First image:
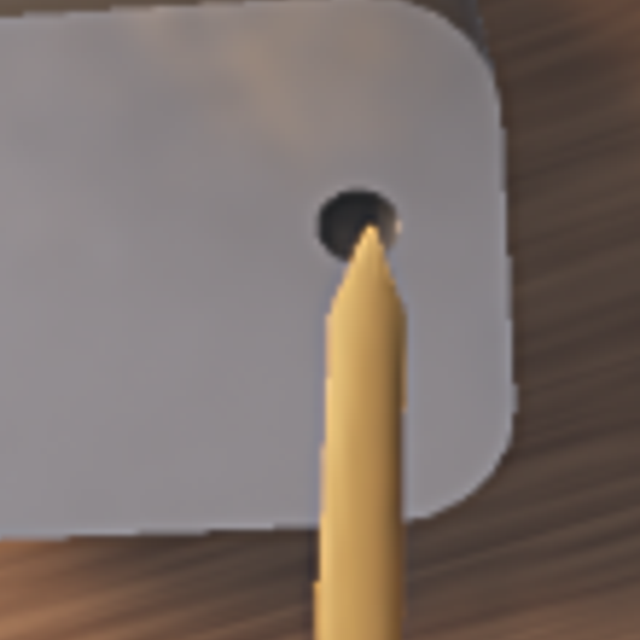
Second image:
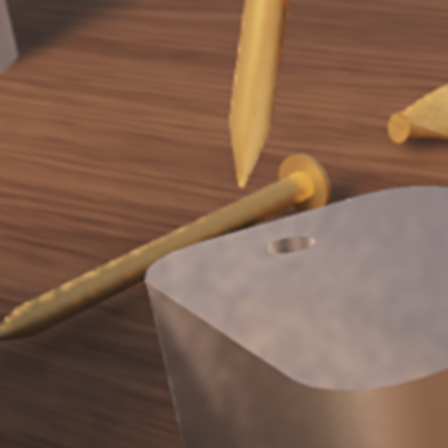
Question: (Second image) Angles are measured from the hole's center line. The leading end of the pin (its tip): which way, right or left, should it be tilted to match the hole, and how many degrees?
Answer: Right, 18°
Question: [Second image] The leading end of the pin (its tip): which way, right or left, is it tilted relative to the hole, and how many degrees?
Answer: Left, 18°
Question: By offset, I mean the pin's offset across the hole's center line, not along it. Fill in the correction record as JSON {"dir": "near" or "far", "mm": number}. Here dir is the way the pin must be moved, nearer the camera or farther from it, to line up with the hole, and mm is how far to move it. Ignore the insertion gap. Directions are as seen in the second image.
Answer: {"dir": "far", "mm": 0.9}
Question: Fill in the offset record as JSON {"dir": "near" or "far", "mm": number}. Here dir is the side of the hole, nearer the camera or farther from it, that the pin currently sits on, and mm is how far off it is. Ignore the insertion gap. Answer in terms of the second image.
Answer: {"dir": "near", "mm": 0.9}
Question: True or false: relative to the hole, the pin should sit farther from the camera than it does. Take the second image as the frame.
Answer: True
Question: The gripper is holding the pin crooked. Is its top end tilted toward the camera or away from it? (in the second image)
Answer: away
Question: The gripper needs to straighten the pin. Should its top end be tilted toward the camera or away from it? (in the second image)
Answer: toward
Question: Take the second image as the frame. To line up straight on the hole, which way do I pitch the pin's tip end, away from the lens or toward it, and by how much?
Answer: Away from the lens, 2°
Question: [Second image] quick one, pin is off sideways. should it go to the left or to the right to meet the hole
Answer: to the right
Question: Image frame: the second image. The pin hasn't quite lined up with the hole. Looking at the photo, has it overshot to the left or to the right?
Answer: It has overshot to the left.
